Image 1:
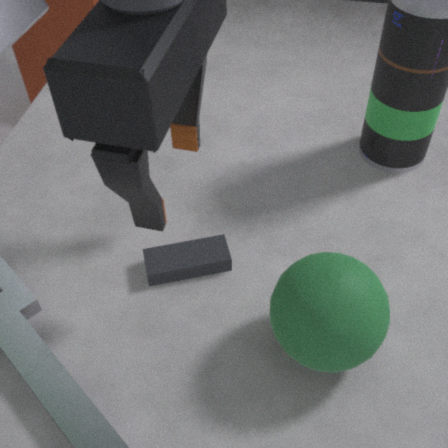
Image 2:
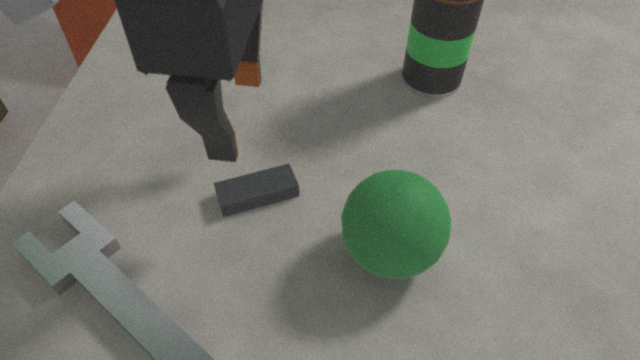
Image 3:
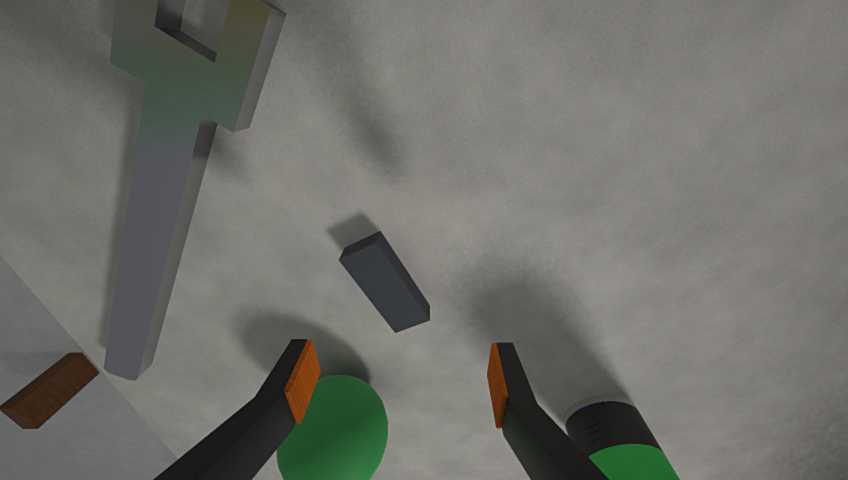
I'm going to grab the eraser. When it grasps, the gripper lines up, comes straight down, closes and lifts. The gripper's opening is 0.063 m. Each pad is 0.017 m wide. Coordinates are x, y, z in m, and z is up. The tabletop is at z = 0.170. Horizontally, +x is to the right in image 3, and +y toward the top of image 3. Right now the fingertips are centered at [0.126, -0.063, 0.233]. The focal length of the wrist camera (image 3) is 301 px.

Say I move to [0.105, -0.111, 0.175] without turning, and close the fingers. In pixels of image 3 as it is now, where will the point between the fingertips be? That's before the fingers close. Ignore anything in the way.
[379, 331]

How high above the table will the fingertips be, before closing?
0.005 m

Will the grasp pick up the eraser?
No

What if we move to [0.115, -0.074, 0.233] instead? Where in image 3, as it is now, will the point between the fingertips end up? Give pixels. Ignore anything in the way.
[374, 376]

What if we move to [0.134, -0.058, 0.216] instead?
[425, 315]

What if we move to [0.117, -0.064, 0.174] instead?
[396, 266]

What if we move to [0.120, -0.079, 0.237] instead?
[386, 394]

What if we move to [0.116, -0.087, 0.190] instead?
[391, 320]

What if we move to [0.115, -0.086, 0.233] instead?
[376, 395]

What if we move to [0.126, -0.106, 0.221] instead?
[407, 398]

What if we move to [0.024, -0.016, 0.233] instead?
[55, 242]
